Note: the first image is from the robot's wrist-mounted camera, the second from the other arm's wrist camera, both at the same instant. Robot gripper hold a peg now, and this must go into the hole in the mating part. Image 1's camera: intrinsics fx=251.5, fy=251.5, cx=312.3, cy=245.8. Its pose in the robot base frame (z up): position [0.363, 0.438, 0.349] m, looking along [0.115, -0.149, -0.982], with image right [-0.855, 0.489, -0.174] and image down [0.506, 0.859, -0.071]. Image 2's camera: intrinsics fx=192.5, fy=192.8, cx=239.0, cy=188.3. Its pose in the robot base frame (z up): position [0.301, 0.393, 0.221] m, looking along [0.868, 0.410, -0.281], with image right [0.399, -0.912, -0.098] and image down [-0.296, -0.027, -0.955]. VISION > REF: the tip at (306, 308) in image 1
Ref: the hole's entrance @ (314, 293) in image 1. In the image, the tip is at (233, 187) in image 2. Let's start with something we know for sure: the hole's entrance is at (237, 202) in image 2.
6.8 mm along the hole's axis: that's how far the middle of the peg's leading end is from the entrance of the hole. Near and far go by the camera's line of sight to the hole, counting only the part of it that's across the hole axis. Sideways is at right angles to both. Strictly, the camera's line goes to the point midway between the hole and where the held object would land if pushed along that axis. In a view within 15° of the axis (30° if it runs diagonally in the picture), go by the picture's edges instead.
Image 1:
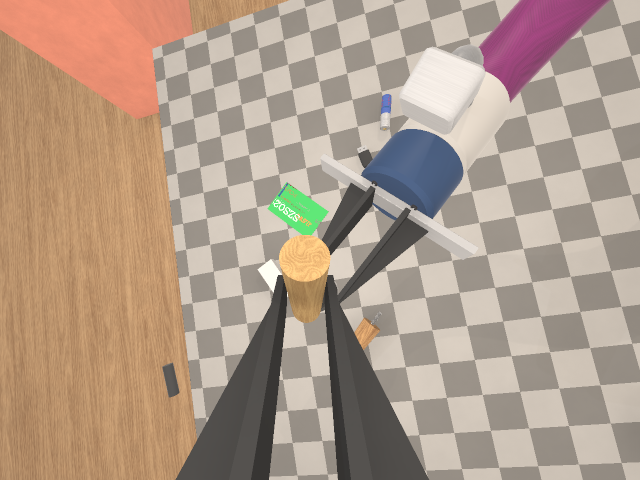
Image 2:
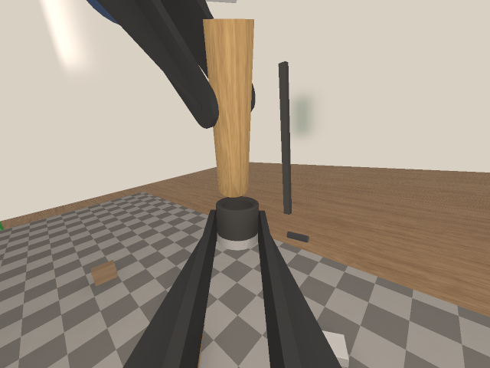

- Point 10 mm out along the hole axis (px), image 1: (310, 294)
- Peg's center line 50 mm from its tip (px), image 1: (305, 283)
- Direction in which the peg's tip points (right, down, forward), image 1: [-0.01, 0.45, 0.89]
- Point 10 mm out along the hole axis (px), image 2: (237, 186)
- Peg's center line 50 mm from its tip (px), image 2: (231, 105)
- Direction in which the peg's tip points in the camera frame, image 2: [0.00, 0.76, 0.65]
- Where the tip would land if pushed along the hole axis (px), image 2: (233, 197)
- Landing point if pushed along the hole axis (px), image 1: (309, 306)
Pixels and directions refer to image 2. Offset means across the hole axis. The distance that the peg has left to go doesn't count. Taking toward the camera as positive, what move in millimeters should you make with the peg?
9.4 mm
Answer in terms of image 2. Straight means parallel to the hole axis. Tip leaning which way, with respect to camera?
Away from the camera.
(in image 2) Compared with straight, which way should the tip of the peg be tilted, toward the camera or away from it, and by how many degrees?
Toward the camera, 25°
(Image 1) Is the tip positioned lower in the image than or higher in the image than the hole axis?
Lower
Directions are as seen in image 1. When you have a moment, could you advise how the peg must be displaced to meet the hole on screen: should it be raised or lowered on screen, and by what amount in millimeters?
Raised, 7.3 mm
